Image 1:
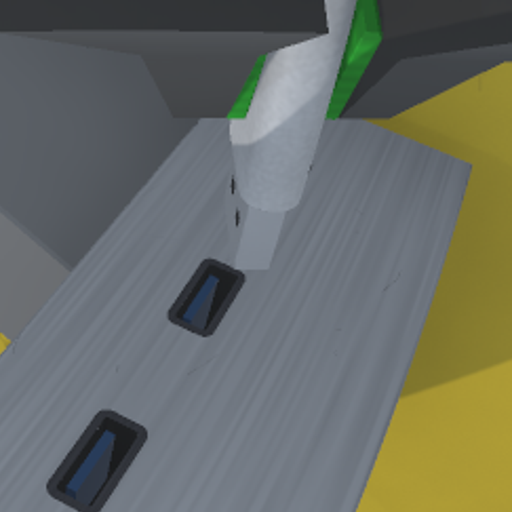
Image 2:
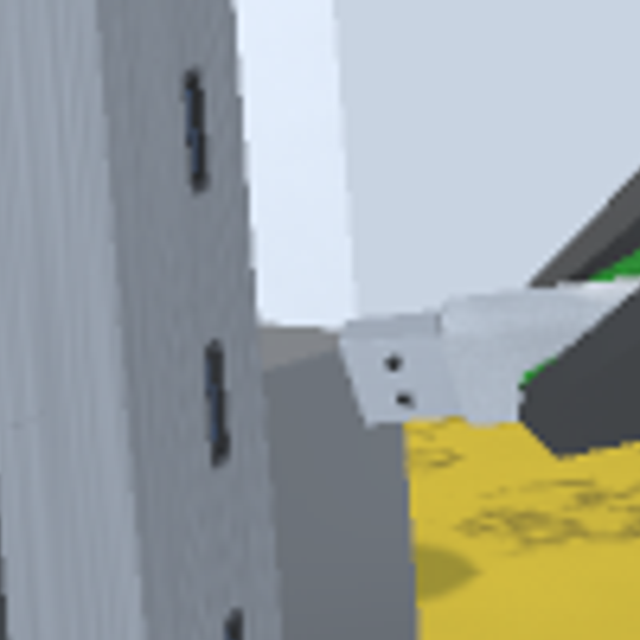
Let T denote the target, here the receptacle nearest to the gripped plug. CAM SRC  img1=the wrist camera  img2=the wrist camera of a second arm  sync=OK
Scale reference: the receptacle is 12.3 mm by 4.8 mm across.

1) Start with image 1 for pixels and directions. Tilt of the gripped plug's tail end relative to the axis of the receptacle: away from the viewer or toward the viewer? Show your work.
Tip at (245, 233)
20 mm back along its center line: (276, 111)
If it were straight, that would be at (281, 103)
The difference has a component of 8.1 px toward the viewer
At about 5.03 px/mm, that's 8.1 / 5.03 = 1.6 mm
Its tail end leans asin(1.6 / 20) = 5° that way, so its tip points away from the viewer
=> toward
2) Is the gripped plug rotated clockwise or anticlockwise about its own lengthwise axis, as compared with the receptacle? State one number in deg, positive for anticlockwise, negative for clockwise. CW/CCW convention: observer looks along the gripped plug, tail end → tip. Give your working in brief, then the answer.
Across its tip, its midline runs from (227, 233) to (263, 234)
Matched to the receptacle, that would run from (229, 226) to (261, 240)
So it's rolled about 29° anticlockwise
=> 29
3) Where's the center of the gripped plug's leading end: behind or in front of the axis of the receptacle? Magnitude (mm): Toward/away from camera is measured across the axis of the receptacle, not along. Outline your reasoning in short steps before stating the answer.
Image 1: tip at (245, 233), receptacle at (207, 296)
Image 2: tip at (354, 372), receptacle at (216, 403)
Let g be the gap along the axis, d the offset away from image 1's camera, and s the offset to the right in image 1
s ≈ 2.6 mm
In image 1 it looks 8.7 mm out along the axis: 0.68 g + 0.73 d - 0.01 s = 8.7
In image 2 it looks -3.2 mm across the axis (down is positive): 0.92 d + 0.4 s = -3.2
Solving: g = 17.8 mm, d = -4.6 mm
=> in front, 4.6 mm
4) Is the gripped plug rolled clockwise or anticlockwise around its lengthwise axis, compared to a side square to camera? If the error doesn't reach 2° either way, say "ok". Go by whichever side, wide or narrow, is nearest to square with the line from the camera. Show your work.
Across its tip, its midline runs from (227, 233) to (263, 234)
Square to the camera, that would run from (228, 229) to (262, 238)
So it's rolled about 17° anticlockwise
=> anticlockwise
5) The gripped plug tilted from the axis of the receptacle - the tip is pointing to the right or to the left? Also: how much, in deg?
right, 1°
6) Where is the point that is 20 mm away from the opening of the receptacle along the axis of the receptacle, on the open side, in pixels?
(235, 191)
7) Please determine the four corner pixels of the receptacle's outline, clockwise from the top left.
(209, 263), (239, 276), (205, 331), (174, 316)
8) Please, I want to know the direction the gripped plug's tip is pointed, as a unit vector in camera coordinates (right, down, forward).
[-0.06, 0.72, 0.69]
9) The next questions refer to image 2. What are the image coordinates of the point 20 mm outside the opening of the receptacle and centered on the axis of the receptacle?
(383, 401)
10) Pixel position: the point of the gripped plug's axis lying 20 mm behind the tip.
(526, 355)
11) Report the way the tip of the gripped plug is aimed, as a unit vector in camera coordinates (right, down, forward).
[-0.94, 0.14, 0.31]
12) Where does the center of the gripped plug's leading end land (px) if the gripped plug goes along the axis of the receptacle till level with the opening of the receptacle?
(204, 375)
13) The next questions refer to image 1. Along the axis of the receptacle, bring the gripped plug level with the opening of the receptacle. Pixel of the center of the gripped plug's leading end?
(218, 324)
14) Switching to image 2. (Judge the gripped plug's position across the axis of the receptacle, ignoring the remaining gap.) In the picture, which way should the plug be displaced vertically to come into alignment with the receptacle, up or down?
Down
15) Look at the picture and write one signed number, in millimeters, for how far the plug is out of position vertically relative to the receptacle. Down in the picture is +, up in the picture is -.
-3.3 mm
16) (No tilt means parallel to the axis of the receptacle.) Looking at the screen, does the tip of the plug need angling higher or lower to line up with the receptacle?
Higher
